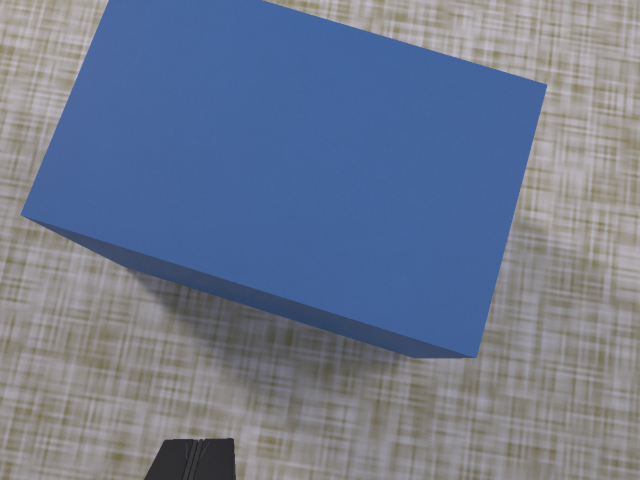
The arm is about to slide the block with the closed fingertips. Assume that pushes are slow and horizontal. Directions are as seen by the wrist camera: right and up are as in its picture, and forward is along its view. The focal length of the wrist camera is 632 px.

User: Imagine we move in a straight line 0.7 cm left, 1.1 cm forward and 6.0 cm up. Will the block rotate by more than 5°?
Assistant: Yes
